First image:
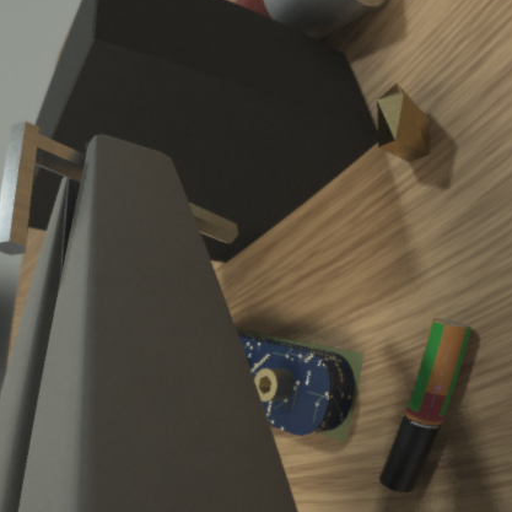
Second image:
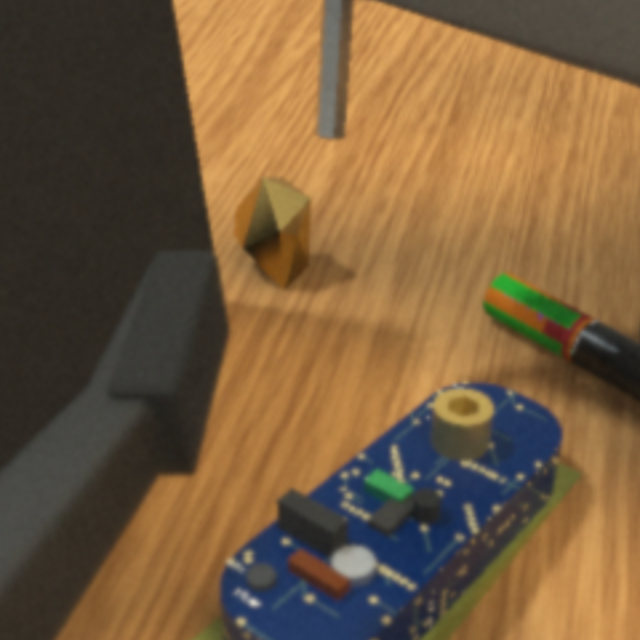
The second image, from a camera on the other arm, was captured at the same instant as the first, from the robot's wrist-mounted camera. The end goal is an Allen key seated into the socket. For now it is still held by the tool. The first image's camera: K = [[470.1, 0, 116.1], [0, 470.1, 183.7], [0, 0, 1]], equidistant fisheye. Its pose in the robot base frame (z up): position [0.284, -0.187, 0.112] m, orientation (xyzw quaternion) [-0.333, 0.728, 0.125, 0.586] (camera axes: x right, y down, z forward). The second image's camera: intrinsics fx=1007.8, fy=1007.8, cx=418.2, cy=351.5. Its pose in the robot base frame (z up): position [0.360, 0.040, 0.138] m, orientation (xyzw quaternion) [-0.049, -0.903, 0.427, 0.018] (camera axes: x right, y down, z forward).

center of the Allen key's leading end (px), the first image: [230, 233]
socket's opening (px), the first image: [264, 385]
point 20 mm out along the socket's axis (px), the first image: [212, 386]
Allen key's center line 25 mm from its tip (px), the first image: [155, 200]
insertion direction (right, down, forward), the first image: [0.89, 0.22, 0.39]
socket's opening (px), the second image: [463, 406]
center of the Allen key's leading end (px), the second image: [329, 137]
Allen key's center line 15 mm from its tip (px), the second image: [335, 50]
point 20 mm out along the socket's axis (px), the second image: [474, 305]
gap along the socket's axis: 32 mm
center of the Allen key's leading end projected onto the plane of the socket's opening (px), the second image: [328, 293]
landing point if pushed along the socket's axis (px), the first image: [317, 252]
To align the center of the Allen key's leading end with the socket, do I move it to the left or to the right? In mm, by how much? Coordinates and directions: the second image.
26 mm right
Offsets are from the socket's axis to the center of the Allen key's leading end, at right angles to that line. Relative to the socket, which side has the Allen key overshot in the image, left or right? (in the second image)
Left
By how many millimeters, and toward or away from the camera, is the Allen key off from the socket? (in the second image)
35 mm away from the camera.
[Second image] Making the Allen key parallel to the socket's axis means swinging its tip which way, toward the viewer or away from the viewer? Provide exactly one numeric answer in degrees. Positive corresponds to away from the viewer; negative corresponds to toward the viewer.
13
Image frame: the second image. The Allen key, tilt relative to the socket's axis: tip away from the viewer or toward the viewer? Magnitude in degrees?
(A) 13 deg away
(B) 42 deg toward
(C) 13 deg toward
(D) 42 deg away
C
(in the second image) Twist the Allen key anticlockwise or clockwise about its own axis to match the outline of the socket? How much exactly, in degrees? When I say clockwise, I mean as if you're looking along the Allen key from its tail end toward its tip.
21 deg clockwise
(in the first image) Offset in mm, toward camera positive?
16 mm
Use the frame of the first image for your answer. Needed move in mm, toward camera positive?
-16 mm
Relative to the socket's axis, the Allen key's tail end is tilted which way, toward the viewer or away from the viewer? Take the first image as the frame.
toward
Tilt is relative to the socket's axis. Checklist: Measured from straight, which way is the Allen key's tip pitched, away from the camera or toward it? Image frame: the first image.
The tip is pitched 12° away from the camera.
